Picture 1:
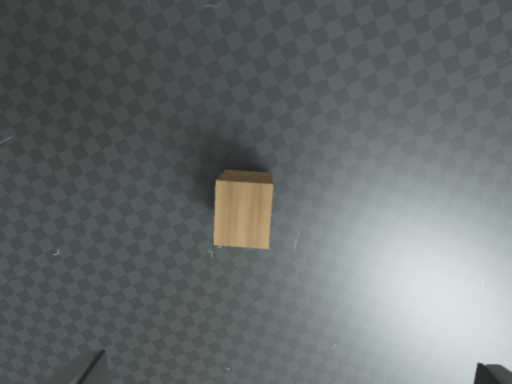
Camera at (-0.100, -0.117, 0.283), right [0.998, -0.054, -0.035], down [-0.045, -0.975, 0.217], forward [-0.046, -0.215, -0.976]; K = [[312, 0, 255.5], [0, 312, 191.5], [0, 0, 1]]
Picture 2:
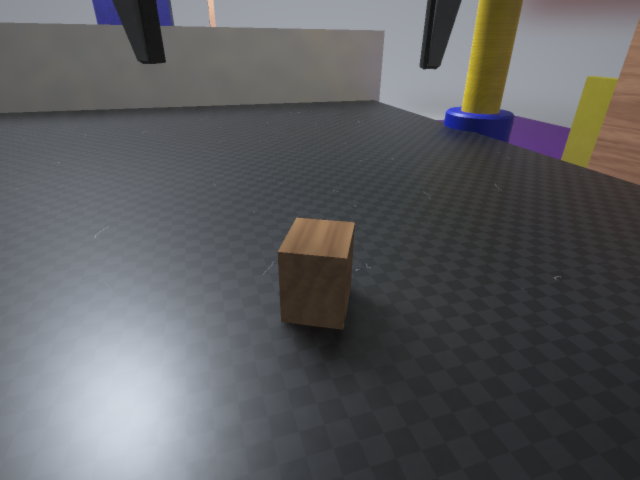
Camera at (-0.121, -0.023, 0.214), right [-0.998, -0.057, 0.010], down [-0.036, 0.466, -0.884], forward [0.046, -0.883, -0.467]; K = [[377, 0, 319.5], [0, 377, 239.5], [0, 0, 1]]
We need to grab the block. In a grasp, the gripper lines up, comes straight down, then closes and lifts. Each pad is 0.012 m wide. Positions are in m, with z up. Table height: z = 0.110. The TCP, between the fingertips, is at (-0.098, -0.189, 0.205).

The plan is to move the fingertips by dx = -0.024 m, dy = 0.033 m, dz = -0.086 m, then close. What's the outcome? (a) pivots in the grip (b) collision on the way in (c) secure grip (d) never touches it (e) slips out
c
